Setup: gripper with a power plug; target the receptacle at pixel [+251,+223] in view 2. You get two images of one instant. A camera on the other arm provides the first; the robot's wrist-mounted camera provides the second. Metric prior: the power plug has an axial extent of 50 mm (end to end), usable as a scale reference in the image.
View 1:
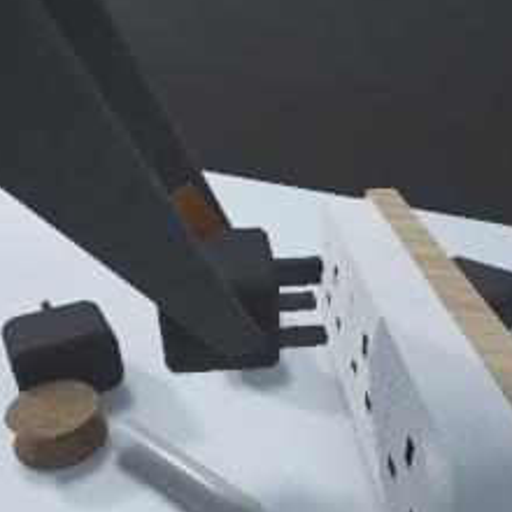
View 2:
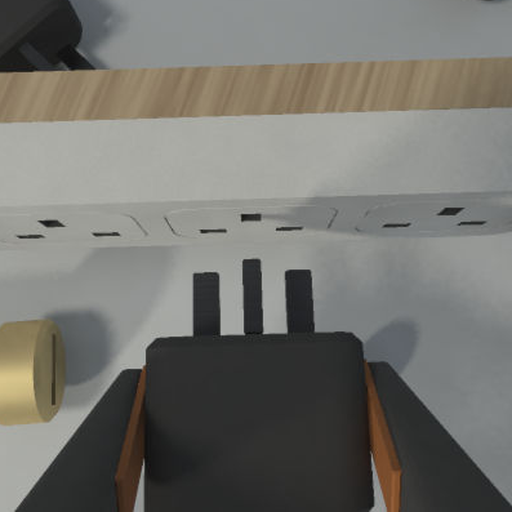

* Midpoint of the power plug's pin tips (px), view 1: [321, 291]
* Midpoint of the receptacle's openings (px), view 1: [362, 363]
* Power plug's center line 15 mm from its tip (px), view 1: [275, 294]
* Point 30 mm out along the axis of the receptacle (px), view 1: [279, 369]
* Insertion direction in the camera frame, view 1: [0.99, -0.07, 0.09]
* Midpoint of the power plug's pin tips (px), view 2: [251, 266]
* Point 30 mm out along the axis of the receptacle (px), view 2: [254, 335]
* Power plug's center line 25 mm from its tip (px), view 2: [255, 381]
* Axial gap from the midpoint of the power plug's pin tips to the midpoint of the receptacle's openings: 16.1 mm
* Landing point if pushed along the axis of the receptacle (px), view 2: [249, 197]
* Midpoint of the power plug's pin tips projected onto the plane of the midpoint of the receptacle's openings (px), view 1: [370, 288]
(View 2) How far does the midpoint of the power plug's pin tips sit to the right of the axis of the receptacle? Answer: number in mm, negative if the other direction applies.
-0.2
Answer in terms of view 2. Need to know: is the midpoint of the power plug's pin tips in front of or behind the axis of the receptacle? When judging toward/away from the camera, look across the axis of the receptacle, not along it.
In front
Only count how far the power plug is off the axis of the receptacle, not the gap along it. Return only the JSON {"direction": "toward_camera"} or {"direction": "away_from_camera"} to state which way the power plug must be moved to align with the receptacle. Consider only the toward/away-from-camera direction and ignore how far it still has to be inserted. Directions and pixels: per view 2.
{"direction": "away_from_camera"}
